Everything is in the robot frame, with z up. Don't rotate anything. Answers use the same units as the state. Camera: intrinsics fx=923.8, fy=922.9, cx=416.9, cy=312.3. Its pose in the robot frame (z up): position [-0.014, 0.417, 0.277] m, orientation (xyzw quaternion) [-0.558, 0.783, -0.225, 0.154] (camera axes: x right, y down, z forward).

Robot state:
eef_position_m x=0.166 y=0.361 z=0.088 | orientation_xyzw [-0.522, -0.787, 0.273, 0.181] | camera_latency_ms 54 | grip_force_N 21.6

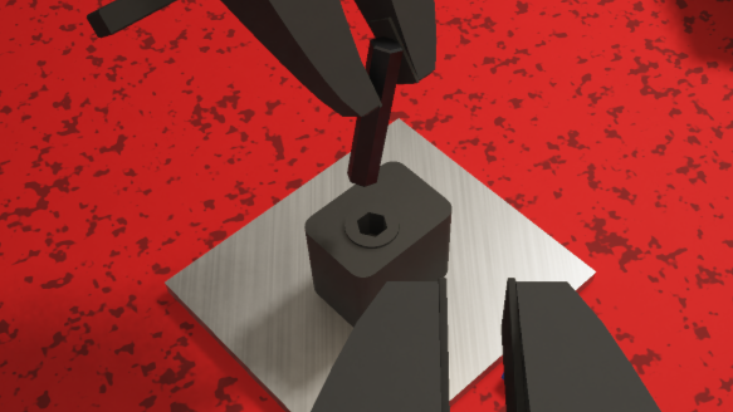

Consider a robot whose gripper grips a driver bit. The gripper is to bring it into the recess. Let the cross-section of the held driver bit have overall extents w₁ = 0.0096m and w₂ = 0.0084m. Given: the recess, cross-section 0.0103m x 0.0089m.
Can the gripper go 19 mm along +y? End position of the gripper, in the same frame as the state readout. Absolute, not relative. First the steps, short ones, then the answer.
Now at x=0.166 y=0.361 z=0.088
Move by x=0.000 y=0.019 z=0.000
x: 0.166 + 0.000 = 0.166
y: 0.361 + 0.019 = 0.380
z: 0.088 + 0.000 = 0.088
Answer: x=0.166 y=0.380 z=0.088

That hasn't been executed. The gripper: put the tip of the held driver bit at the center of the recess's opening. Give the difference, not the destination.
x=-0.004 y=-0.002 z=-0.019
